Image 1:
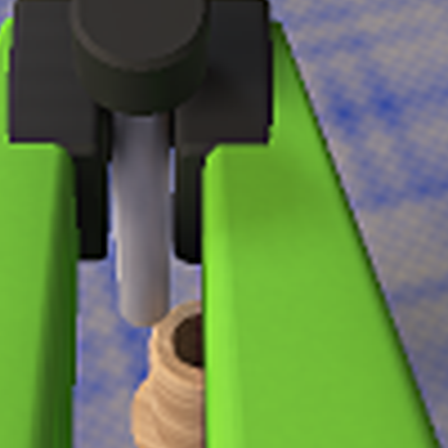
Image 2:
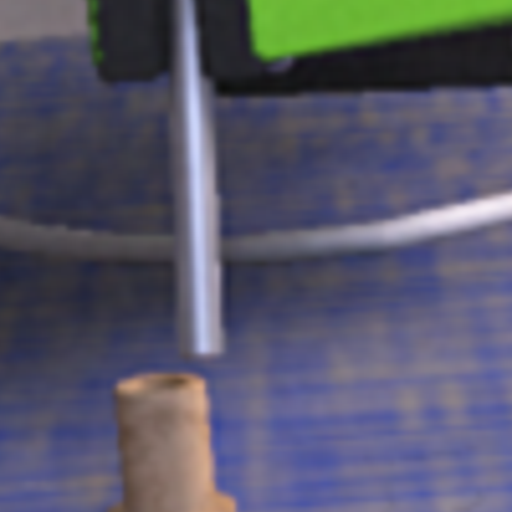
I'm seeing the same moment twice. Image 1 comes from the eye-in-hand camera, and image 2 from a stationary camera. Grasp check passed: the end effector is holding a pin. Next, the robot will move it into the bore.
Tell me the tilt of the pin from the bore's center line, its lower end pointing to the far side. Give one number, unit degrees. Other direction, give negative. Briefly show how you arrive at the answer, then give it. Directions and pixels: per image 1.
If it were straight, the pin would be seen about 33° from end-on
It's seen about 22° from end-on
Its top leans 33 - 22 = 11° to the near side, so its lower end points to the far side
Final answer: 11
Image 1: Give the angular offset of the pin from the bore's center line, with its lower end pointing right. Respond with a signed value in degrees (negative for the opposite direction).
0
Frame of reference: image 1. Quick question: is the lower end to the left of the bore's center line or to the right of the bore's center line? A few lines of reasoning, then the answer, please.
Lower end at [144, 306], bore at [203, 341]
Gap along the axis ≈ 2.9 mm
Pushed straight in, it lands at [144, 324]
Its miss has a component of 59.2 px left
Scale that way ≈ 10.87 px/mm
Offset = 59.2 / 10.87 = 5.4 mm
Final answer: Left
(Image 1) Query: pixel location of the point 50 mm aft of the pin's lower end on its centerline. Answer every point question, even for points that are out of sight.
[140, 15]
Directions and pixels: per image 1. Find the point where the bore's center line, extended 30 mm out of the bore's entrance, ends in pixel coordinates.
[211, 132]
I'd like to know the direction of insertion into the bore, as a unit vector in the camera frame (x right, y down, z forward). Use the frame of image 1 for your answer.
[-0.04, 0.62, 0.78]
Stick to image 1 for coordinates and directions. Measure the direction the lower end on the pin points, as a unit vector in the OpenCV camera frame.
[-0.05, 0.45, 0.89]
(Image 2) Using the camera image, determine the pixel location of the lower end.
[200, 359]
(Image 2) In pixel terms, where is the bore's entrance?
[158, 383]
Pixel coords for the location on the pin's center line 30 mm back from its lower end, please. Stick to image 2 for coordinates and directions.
[190, 76]
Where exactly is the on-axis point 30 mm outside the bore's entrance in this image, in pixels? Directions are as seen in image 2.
[133, 107]
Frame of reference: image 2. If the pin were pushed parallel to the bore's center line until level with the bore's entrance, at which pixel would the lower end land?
[203, 386]
